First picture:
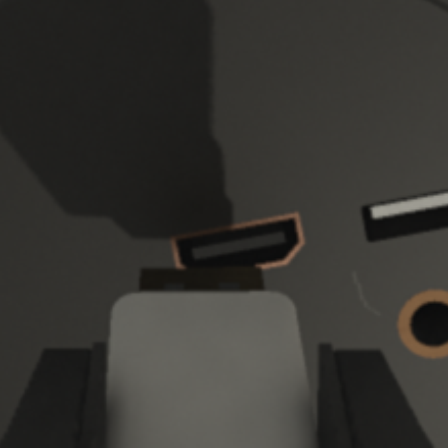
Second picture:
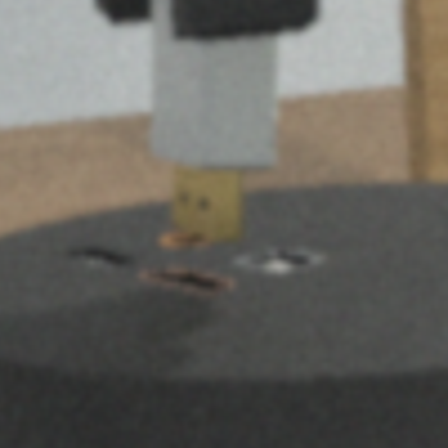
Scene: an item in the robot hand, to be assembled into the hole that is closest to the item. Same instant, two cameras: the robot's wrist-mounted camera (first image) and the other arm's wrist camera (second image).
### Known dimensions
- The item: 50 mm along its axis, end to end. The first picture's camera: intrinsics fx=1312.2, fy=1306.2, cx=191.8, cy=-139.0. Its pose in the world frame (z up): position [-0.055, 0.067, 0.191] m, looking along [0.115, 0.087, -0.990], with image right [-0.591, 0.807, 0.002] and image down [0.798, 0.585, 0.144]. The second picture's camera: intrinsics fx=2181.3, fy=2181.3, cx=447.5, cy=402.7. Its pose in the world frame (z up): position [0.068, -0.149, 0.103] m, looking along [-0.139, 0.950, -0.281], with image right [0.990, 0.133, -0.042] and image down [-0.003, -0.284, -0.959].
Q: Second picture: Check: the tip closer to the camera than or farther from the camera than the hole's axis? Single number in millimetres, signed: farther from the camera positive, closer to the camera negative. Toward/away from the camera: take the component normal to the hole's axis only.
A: -4
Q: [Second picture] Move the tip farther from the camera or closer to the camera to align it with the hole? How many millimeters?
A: farther, 4 mm
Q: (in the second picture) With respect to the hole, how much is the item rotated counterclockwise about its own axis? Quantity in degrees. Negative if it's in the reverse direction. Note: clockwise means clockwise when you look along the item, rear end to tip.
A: -12
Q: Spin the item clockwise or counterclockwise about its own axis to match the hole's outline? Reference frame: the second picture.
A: counterclockwise
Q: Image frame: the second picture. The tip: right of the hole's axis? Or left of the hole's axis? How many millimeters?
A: right, 3 mm
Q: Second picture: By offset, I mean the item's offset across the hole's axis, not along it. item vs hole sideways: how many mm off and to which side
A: 3 mm, right
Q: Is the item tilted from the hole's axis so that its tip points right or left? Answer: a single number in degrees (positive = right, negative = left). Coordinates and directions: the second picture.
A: -5
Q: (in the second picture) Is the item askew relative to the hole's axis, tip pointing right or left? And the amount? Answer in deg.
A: left, 5°
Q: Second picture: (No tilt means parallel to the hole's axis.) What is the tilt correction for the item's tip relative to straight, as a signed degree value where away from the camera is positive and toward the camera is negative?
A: +4°
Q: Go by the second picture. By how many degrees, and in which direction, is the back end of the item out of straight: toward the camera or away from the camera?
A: 4°, away from the camera
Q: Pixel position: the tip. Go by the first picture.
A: (200, 283)
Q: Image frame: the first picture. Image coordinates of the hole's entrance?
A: (239, 248)
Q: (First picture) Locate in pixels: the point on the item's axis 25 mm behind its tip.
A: (208, 428)
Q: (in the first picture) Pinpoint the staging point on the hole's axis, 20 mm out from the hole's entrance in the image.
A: (246, 331)
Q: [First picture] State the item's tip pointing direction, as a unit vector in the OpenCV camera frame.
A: [-0.03, -0.25, 0.97]
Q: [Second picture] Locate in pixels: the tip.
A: (210, 234)
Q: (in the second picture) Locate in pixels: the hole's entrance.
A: (190, 280)
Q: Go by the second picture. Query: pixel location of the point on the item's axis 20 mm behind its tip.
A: (213, 71)
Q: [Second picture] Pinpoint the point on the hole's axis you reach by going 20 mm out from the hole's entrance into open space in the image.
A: (178, 122)
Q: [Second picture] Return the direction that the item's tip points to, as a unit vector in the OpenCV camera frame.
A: [-0.04, 0.98, 0.21]
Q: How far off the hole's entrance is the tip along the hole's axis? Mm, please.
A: 7 mm
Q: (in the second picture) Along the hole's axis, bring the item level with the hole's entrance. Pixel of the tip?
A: (214, 285)
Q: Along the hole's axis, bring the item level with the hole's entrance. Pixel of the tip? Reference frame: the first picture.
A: (200, 258)
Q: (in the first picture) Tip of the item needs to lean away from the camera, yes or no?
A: Yes
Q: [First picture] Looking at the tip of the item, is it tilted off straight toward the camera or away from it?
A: Toward
